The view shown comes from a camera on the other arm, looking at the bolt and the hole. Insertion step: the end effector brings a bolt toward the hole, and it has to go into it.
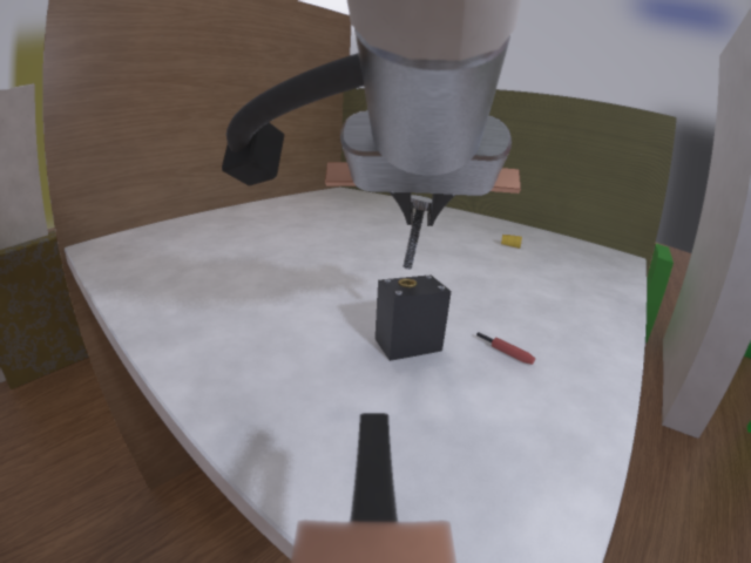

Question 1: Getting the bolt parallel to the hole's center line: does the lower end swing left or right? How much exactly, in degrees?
right, 7°
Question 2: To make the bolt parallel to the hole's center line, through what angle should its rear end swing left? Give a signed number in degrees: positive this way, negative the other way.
7
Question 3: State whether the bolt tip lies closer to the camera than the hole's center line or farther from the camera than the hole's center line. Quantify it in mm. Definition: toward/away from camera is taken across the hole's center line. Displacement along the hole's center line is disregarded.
Unclear from this view: somewhere between 10.0 mm farther and 20.0 mm farther. I'd look again from closer, or from another side.
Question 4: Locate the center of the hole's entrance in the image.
[407, 281]
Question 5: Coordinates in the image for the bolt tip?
[407, 267]
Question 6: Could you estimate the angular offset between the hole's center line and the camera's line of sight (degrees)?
67°
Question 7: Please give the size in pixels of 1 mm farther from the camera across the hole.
0.5
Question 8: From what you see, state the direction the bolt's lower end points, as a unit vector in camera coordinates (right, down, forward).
[-0.17, 0.89, 0.41]
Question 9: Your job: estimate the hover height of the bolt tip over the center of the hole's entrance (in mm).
6.0 mm
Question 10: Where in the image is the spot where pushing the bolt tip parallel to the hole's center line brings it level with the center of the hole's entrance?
[406, 274]
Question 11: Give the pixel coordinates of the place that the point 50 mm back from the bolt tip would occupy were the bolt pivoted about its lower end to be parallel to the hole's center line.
[412, 205]
